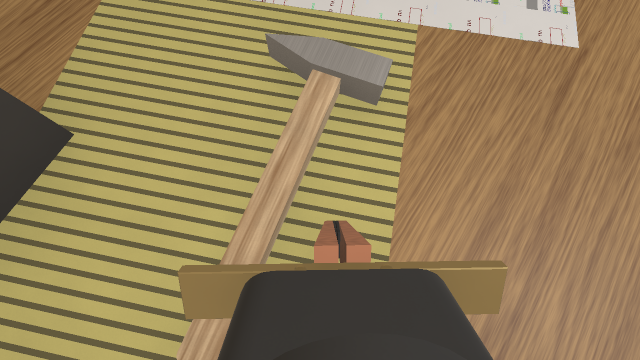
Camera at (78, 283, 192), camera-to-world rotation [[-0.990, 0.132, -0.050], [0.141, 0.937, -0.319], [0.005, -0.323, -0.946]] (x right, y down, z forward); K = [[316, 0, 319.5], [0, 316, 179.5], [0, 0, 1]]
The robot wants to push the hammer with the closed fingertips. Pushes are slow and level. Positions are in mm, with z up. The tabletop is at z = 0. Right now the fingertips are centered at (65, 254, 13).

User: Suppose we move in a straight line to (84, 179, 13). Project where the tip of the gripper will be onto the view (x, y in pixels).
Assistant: (287, 120)

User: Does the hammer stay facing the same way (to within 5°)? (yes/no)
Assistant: no
